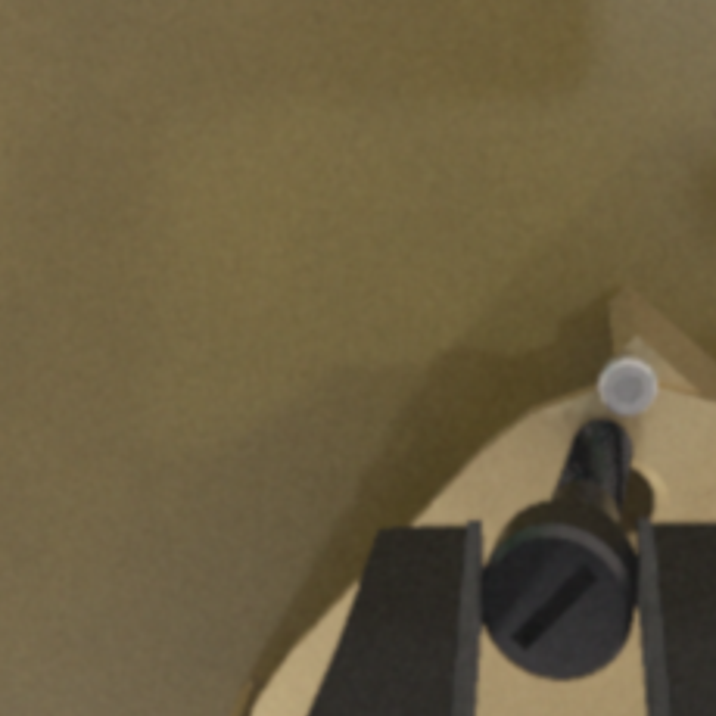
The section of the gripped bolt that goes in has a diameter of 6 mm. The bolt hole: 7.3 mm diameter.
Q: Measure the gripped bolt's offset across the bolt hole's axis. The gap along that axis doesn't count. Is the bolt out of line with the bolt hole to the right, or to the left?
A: left
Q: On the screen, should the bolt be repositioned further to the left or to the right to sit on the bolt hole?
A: It should be repositioned further to the right.
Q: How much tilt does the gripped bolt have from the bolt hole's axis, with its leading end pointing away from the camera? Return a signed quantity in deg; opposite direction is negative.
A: 4
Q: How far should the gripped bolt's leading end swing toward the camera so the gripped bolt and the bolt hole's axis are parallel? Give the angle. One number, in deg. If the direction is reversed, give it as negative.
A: 4
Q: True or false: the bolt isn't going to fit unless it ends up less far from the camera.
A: False
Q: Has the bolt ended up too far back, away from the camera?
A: No
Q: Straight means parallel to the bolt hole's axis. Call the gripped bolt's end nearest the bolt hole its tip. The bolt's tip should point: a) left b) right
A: a
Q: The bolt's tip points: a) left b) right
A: b
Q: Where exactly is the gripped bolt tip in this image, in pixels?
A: [602, 447]
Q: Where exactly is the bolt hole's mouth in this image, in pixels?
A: [618, 505]
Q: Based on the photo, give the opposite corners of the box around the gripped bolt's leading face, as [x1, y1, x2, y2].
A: [572, 417, 633, 477]
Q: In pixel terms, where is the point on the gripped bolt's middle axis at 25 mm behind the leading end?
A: [563, 578]
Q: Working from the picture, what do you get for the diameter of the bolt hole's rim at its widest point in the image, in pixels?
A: 77 px
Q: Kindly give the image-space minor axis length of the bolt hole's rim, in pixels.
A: 73 px
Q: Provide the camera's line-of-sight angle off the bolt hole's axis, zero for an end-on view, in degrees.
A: 28°
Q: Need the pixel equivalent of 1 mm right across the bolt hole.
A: 10.5
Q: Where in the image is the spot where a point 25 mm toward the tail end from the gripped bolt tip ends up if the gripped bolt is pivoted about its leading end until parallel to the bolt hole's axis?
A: [615, 600]
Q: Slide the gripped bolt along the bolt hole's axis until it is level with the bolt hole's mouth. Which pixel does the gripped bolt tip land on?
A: [602, 444]
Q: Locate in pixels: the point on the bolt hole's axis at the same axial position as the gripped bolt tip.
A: [618, 509]
